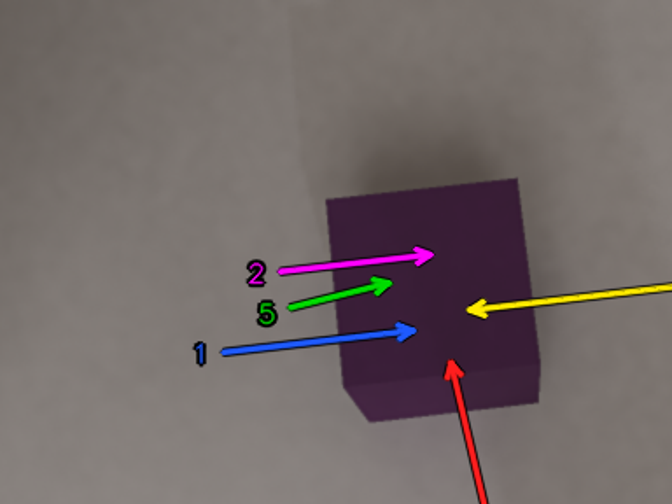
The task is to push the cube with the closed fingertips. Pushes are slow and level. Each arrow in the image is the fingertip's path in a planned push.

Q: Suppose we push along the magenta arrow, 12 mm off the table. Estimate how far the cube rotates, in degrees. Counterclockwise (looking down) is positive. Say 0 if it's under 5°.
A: -44
